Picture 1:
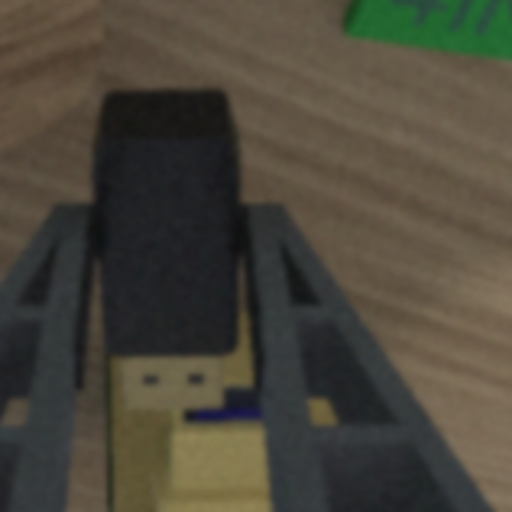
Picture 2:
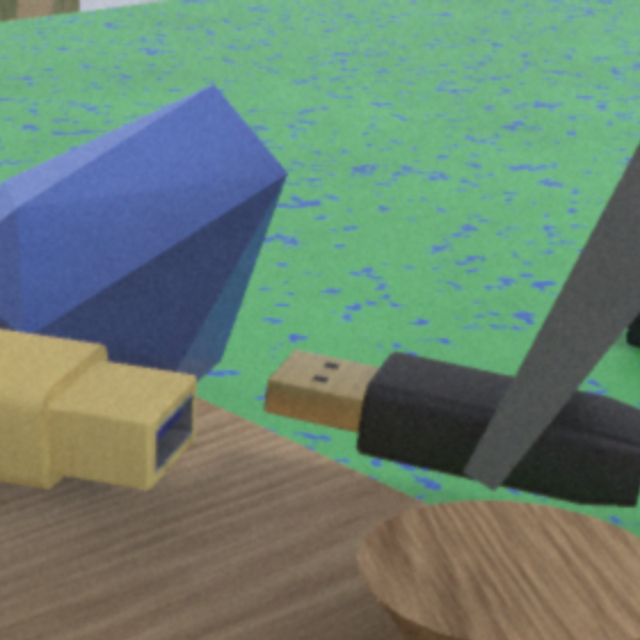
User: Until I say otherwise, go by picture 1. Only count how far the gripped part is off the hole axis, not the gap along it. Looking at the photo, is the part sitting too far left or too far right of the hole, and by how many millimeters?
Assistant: Too far left, 7.4 mm
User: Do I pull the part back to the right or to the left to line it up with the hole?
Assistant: right
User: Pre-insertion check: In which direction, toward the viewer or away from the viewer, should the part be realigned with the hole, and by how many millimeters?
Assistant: Away from the viewer, 6.1 mm
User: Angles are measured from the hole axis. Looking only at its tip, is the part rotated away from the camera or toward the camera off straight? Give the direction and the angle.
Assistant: Toward the camera, 4°
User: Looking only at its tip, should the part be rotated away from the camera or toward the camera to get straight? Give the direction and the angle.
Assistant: Away from the camera, 4°
